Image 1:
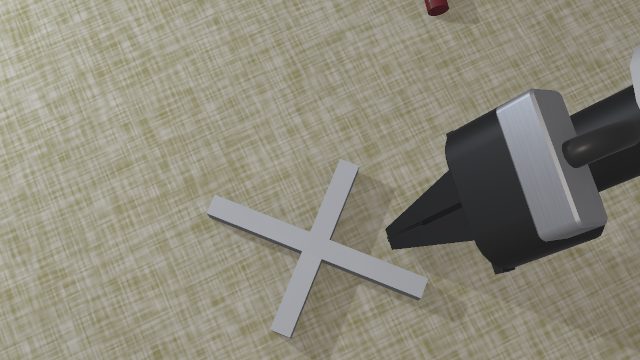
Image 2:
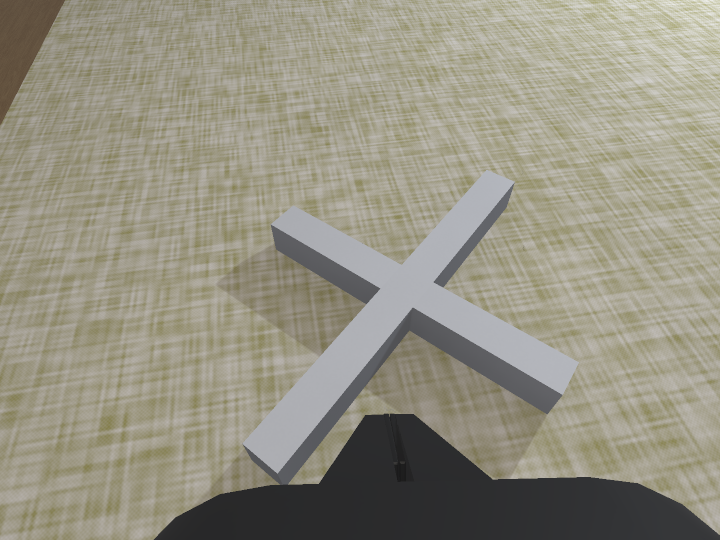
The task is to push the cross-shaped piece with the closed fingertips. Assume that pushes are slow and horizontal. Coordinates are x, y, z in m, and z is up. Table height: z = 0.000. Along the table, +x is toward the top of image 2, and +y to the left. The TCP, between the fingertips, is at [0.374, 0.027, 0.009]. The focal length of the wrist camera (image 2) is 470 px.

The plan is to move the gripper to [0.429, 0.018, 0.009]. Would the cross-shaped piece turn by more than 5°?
No

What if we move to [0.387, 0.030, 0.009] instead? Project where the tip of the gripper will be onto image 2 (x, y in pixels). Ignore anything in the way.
[377, 395]

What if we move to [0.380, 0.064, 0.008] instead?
[272, 417]

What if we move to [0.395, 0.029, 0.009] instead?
[380, 371]
